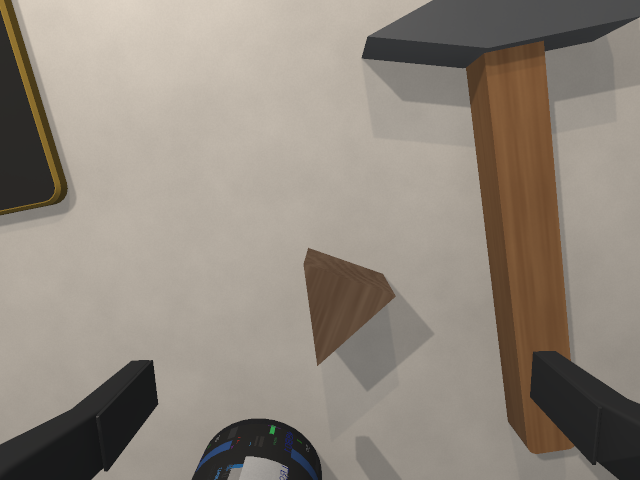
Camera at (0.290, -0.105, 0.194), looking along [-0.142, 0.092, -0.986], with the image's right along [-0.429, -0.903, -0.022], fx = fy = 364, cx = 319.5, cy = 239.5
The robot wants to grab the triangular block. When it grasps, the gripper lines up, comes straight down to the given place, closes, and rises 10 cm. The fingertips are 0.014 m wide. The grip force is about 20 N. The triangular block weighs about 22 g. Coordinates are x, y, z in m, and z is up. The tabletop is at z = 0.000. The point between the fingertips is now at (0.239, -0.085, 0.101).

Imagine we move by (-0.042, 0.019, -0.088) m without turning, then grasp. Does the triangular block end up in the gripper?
No
